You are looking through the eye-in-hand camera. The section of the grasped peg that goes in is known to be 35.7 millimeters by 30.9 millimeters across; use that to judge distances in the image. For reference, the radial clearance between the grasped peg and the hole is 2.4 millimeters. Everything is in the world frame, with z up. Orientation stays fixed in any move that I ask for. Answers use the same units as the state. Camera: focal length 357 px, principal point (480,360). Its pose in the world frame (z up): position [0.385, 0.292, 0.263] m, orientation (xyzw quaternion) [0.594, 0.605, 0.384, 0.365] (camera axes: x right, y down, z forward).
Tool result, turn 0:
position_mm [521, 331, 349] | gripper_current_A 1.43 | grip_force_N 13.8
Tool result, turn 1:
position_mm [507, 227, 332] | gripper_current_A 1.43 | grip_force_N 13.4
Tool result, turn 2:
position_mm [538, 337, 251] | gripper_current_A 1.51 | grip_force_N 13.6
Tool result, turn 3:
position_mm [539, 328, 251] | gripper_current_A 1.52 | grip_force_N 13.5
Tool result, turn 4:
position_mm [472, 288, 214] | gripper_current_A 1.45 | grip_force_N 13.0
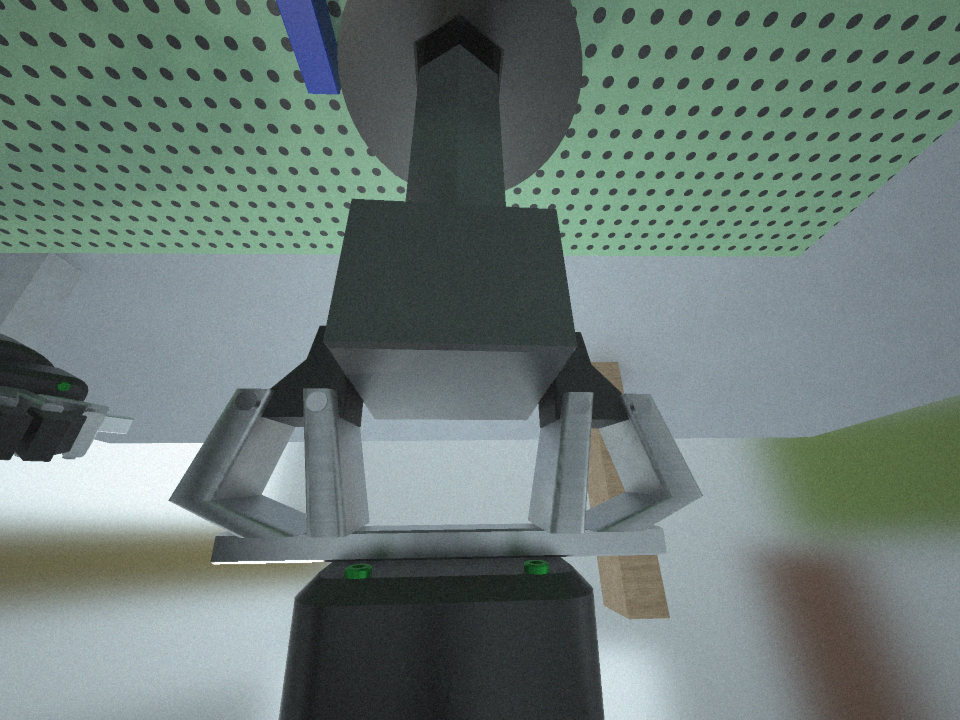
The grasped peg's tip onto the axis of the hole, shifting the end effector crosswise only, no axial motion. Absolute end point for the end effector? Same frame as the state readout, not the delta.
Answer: [473, 288, 214]
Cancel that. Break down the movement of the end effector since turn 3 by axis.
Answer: [-67, -40, -37]
